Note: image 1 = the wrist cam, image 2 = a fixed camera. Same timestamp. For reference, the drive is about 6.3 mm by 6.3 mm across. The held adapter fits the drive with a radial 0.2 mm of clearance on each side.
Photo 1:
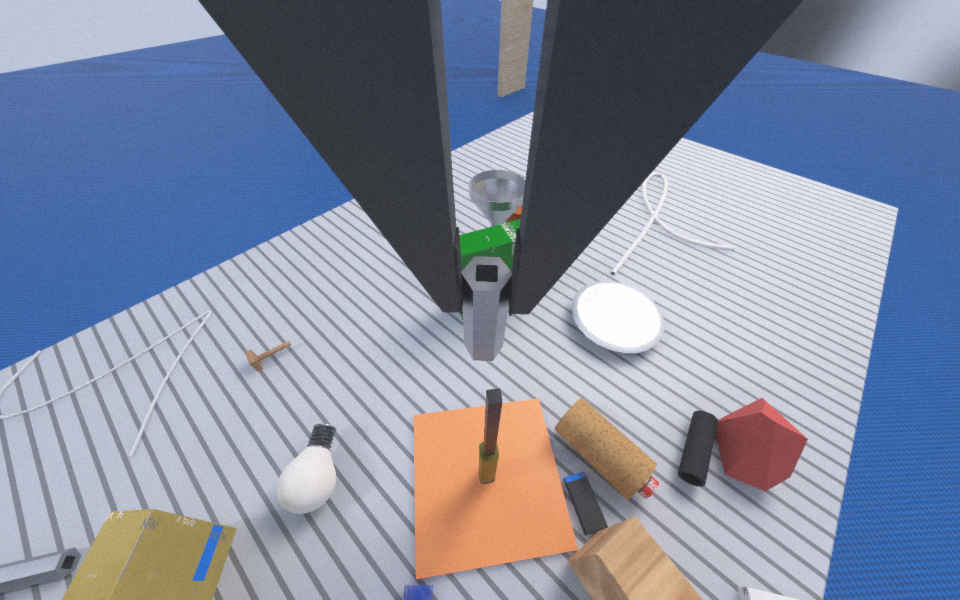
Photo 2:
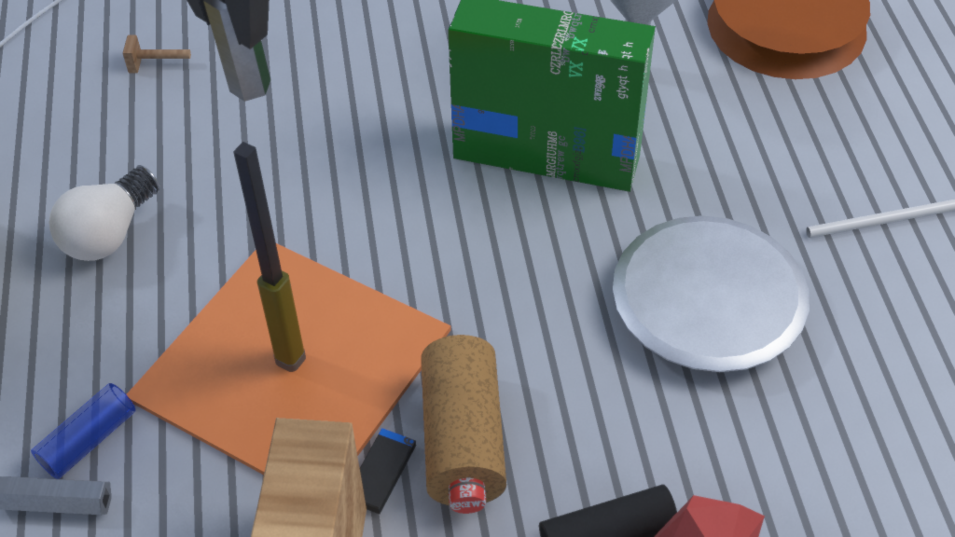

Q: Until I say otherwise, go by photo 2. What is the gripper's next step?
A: Swing the held adapter's top 2° to the right and 2° further from the camera, pivoting on its bottom. Roll it 10° anticlockwise, as seen from its top. Shift the held adapter 7.0 mm to the left and 11.4 mm nearer to the camera. Then slide it straight on.
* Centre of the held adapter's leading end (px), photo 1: [483, 346]
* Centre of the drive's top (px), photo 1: [494, 395]
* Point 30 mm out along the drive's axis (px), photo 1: [497, 360]
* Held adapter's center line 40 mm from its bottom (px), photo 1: [486, 283]
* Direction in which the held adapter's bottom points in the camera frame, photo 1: [-0.02, 0.59, 0.81]
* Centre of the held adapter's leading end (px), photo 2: [250, 86]
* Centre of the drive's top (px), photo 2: [244, 149]
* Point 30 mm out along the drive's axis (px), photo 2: [231, 91]
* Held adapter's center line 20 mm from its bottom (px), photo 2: [240, 47]
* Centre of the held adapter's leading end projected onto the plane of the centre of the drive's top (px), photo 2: [258, 125]
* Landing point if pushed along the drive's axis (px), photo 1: [482, 370]
